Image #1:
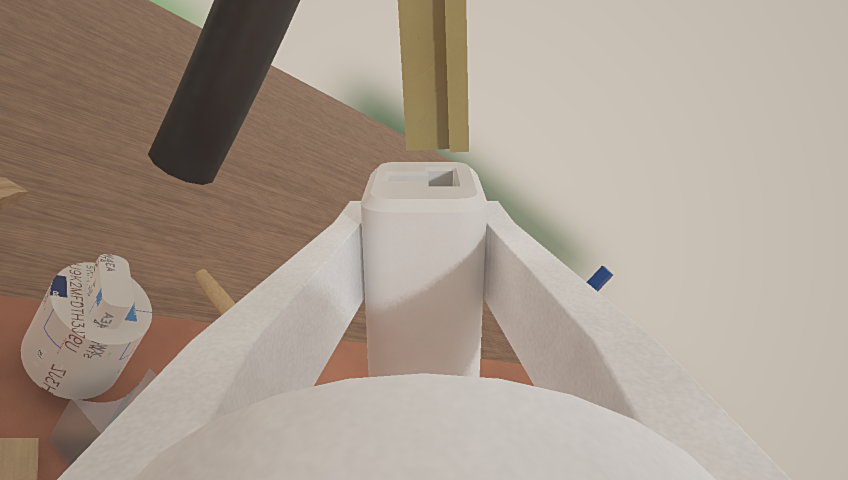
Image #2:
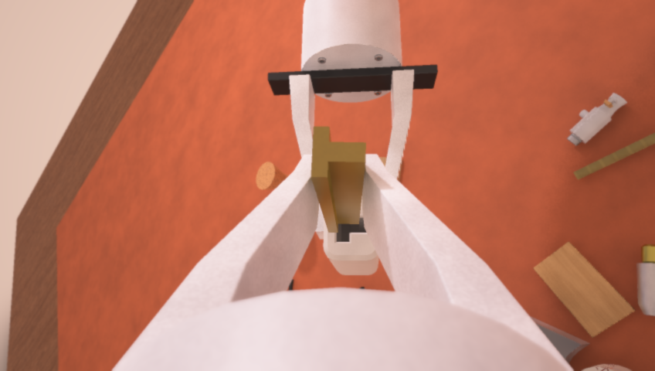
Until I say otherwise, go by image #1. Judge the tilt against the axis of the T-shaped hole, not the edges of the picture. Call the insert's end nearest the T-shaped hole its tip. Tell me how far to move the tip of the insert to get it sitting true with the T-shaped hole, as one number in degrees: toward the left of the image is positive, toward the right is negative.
3°

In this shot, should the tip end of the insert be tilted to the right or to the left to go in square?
It should be tilted to the left.

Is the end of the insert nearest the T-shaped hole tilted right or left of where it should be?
right

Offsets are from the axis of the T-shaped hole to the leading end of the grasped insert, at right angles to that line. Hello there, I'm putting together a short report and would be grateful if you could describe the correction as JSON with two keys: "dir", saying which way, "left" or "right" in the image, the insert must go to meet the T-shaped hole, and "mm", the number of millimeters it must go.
{"dir": "left", "mm": 4.1}

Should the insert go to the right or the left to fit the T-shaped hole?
It should go to the left.

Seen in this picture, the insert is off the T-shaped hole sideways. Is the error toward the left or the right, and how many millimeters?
Toward the right, 4.1 mm

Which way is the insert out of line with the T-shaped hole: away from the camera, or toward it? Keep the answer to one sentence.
It is out of line toward the camera.

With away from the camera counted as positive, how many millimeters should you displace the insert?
1.8 mm

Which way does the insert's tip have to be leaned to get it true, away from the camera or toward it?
Away

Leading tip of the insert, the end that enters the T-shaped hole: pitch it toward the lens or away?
Away

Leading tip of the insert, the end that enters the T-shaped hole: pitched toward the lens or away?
Toward the lens
